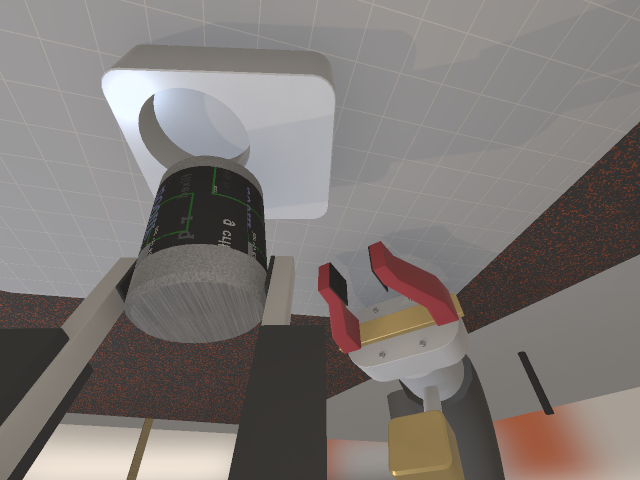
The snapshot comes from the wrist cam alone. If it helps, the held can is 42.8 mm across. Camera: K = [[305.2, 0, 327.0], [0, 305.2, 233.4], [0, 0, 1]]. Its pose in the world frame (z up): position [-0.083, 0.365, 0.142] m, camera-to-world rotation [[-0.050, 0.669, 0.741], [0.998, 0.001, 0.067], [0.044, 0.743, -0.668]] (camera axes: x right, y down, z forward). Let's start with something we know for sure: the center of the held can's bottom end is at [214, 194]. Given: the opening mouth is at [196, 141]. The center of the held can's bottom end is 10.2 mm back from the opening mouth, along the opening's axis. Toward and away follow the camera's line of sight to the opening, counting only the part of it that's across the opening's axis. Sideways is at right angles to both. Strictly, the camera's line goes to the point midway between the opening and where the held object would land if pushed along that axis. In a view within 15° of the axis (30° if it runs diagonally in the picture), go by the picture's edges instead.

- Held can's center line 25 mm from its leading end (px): [209, 235]
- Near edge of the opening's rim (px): [211, 95]
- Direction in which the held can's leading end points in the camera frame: [-0.18, -0.73, 0.66]
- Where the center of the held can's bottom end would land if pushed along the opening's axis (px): [218, 180]
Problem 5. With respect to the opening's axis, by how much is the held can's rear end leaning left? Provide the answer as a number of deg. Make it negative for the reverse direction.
-7
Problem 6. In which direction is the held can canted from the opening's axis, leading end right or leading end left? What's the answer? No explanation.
Left
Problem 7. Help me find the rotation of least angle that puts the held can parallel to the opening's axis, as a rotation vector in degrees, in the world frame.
[8, 0, 0]
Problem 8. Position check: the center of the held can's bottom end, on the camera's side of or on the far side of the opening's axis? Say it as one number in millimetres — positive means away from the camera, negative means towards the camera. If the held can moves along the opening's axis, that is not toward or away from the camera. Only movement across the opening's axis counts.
+16
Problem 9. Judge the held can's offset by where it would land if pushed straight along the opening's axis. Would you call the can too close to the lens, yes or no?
No
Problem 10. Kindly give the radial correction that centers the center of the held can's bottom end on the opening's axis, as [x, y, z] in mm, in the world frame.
[-20.3, -4.7, 0.0]
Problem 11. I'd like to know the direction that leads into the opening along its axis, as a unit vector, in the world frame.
[0.00, 0.00, -1.00]
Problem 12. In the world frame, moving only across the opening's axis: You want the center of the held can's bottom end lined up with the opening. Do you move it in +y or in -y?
-y
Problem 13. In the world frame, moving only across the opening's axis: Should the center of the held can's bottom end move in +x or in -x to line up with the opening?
-x
